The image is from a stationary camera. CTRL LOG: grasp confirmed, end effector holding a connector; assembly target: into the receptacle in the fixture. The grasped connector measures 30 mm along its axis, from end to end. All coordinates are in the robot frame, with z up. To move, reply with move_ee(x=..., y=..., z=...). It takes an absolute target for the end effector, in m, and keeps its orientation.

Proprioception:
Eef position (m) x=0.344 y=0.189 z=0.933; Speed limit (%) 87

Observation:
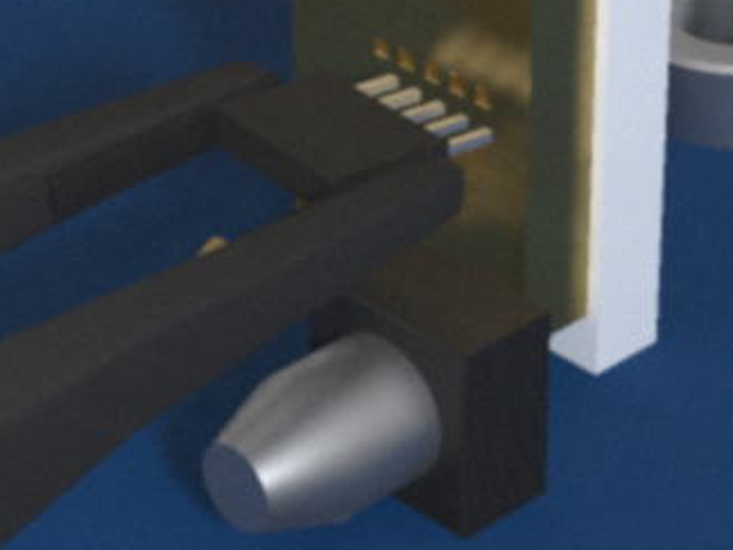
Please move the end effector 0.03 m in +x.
move_ee(x=0.374, y=0.189, z=0.933)
